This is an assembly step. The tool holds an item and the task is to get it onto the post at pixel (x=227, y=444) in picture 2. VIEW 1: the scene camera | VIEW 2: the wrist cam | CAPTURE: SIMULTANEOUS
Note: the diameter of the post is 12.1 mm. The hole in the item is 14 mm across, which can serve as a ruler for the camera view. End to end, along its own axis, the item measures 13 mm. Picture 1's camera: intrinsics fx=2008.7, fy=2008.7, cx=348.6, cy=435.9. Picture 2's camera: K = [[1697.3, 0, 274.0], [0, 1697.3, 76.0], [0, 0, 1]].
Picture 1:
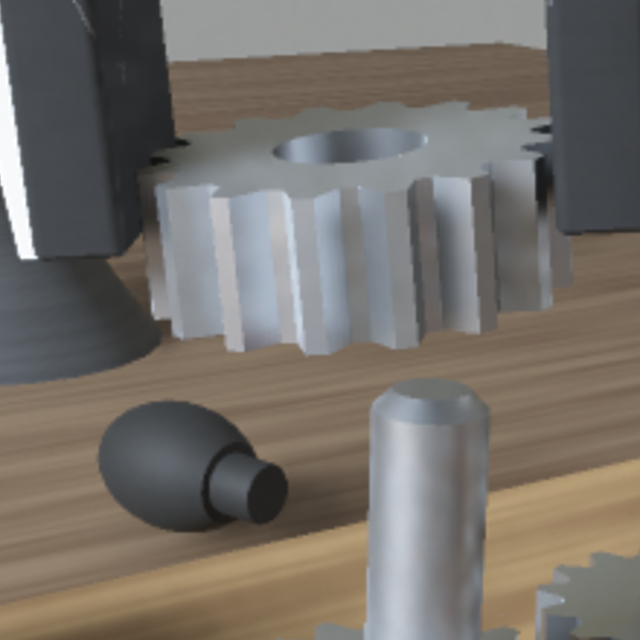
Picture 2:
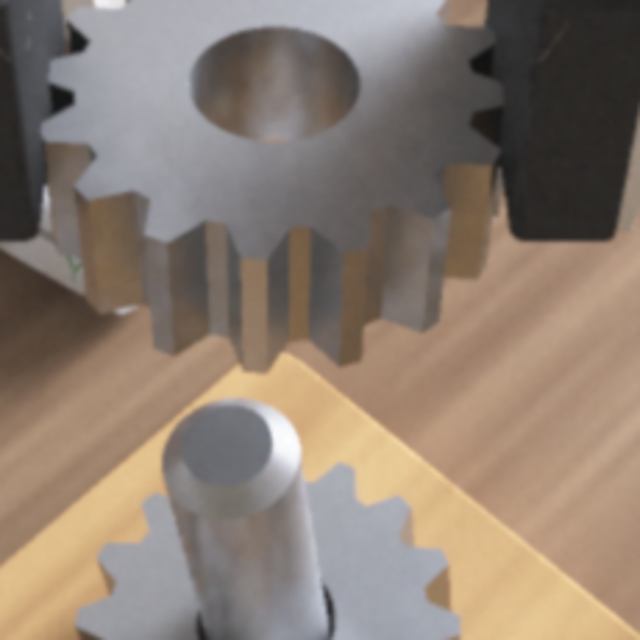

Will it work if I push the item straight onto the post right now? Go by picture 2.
No. Swing the item's rear end 6° left and 3° closer to the camera, pivoting on its bottom. Shift the item 7.9 mm left and 14.9 mm closer to the camera. Then slide it straight on.
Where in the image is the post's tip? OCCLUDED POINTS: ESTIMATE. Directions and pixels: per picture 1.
(431, 389)
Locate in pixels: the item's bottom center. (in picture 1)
(362, 288)
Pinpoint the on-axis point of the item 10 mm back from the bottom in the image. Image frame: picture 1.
(353, 181)
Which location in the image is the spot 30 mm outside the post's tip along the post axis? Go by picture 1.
(442, 90)
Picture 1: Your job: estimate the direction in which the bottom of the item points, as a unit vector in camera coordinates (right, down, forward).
[0.08, 0.93, 0.35]
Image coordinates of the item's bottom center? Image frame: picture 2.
(274, 195)
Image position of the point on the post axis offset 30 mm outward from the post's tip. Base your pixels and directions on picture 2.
(179, 224)
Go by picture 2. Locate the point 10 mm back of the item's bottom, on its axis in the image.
(274, 111)
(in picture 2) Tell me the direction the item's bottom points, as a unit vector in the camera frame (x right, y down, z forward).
[0.00, 0.74, 0.67]
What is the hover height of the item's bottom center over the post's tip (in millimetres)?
13.8 mm
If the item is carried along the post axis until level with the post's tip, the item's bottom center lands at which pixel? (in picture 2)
(289, 291)
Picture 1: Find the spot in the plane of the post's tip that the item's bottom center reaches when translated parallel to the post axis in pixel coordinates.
(358, 431)
